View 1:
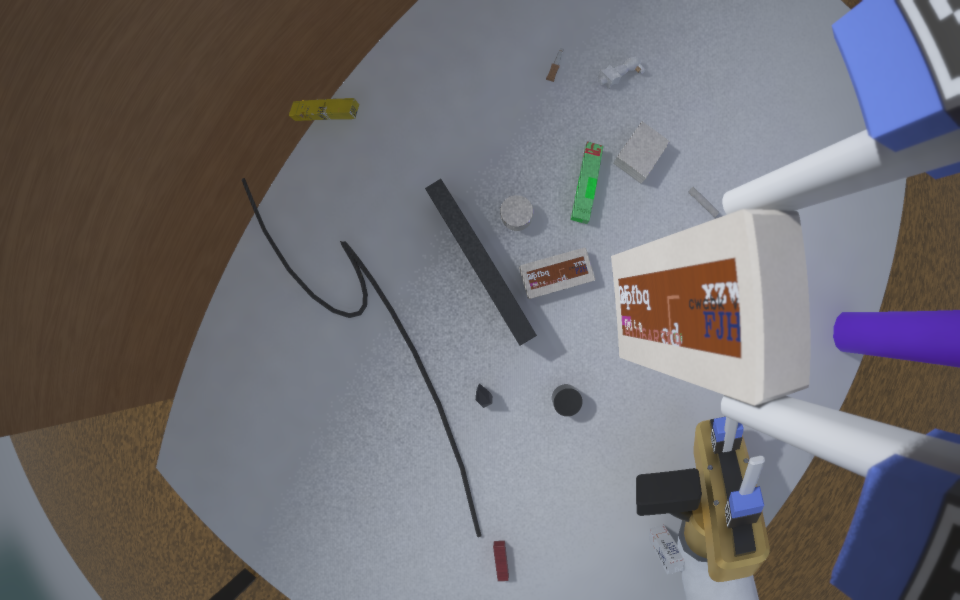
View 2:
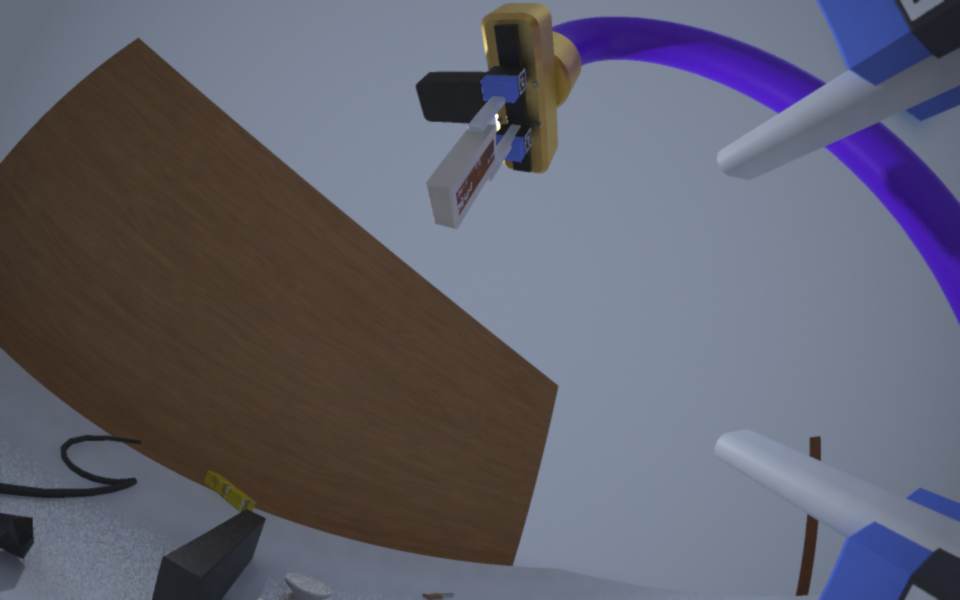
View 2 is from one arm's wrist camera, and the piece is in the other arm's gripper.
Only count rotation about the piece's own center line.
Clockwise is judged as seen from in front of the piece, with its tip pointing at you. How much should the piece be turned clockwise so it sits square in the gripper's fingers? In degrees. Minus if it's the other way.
-6
